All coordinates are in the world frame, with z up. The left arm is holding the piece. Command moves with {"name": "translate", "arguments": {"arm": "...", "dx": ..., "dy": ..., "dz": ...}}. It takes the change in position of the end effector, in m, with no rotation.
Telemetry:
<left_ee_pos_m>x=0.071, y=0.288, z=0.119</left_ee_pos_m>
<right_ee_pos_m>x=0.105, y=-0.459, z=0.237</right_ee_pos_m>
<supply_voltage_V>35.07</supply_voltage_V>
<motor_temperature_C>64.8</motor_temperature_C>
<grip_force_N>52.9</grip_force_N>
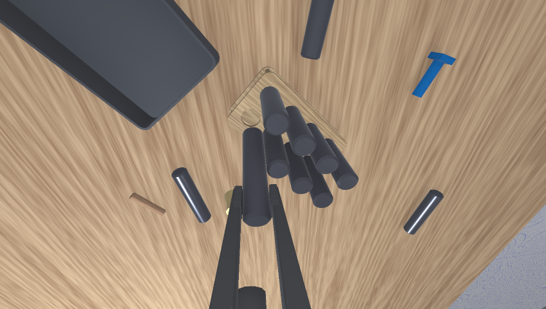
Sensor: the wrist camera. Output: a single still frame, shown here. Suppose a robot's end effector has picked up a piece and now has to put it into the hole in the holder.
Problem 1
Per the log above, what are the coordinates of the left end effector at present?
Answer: x=0.071, y=0.288, z=0.119
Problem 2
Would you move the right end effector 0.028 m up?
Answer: {"name": "translate", "arguments": {"arm": "right", "dx": 0.000, "dy": 0.000, "dz": 0.028}}
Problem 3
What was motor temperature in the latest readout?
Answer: 64.8 C
